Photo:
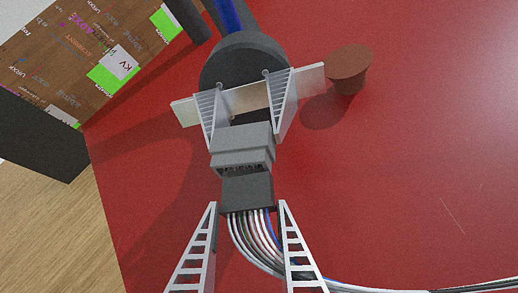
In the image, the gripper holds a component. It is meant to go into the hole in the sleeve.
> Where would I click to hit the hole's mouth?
(240, 170)
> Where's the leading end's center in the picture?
(247, 177)
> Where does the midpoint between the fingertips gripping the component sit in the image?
(247, 203)
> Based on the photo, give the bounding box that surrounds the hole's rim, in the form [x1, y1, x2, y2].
[215, 163, 266, 176]
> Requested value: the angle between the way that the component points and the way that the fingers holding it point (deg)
3 deg
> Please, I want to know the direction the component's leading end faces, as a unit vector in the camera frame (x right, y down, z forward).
[-0.03, -0.83, 0.56]
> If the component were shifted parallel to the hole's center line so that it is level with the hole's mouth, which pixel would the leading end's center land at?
(248, 170)
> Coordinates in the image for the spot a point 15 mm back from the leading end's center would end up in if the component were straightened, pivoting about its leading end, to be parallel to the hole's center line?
(244, 208)
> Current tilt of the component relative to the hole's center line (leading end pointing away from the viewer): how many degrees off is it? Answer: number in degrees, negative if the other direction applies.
-2
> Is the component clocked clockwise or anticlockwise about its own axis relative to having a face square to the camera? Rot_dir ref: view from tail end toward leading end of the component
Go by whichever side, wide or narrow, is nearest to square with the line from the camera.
Anticlockwise
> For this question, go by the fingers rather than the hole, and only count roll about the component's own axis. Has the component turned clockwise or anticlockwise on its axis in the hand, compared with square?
Anticlockwise
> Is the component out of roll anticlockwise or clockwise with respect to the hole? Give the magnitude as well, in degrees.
Anticlockwise, 1 deg
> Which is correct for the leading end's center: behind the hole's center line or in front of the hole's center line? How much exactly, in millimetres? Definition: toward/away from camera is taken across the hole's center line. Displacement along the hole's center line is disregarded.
In front, 1.3 mm
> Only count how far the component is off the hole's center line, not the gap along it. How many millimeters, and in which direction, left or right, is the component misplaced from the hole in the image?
3.9 mm, right
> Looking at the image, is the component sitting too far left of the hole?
No
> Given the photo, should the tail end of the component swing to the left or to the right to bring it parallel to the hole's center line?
Left
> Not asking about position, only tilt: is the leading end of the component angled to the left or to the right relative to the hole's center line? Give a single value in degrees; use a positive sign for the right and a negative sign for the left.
-6
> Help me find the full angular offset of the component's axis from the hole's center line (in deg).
6 deg
